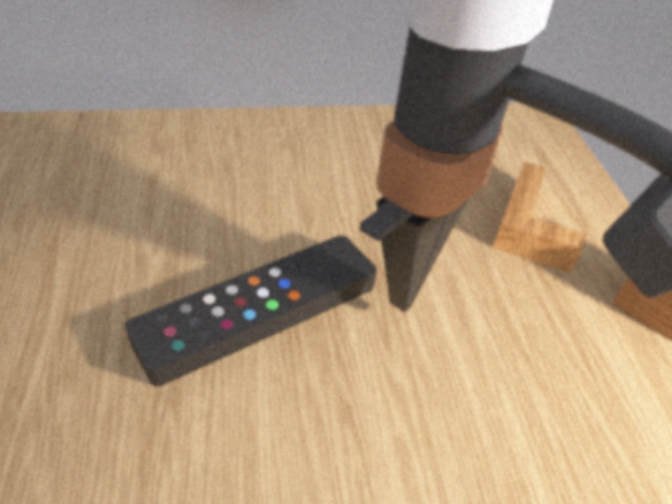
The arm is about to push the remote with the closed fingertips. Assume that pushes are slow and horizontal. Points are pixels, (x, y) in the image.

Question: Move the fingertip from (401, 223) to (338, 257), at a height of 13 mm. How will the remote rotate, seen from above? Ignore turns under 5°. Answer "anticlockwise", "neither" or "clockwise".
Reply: neither
